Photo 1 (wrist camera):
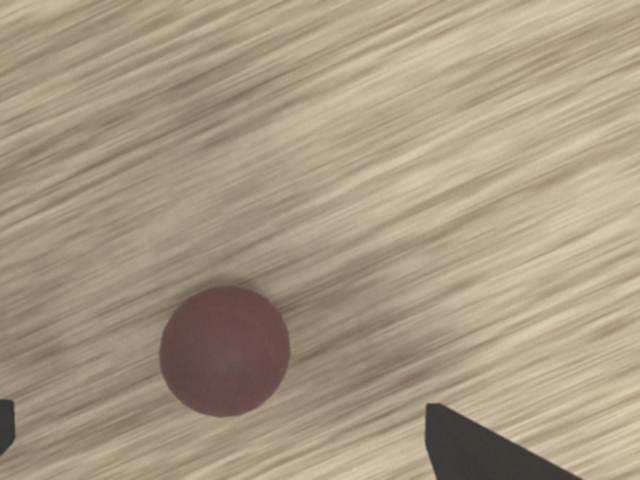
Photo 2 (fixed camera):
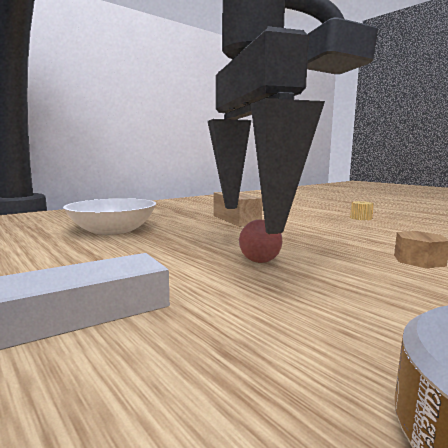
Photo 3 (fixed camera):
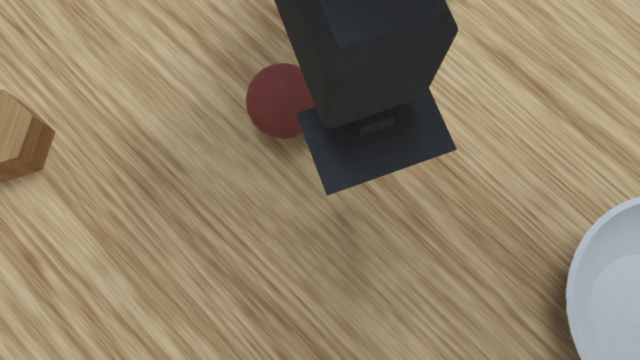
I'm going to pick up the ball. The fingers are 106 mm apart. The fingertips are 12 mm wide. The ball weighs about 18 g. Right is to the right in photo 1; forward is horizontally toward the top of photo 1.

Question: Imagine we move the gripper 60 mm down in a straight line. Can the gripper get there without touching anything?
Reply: No.
